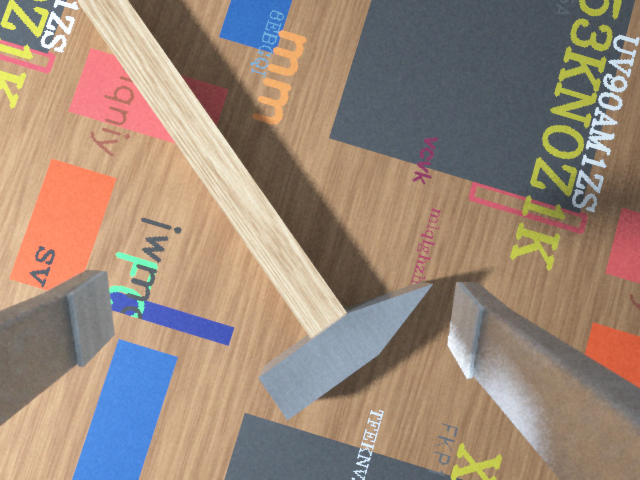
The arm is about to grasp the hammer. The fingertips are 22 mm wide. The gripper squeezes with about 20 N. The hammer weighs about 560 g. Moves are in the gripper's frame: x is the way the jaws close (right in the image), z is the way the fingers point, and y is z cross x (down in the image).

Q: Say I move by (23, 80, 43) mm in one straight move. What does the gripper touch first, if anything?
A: Nothing

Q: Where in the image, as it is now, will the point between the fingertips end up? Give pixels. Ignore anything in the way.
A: (337, 423)

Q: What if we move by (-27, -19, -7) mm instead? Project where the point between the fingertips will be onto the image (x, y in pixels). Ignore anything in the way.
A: (185, 254)

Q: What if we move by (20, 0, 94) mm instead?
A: (334, 232)

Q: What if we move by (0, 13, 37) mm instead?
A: (290, 296)
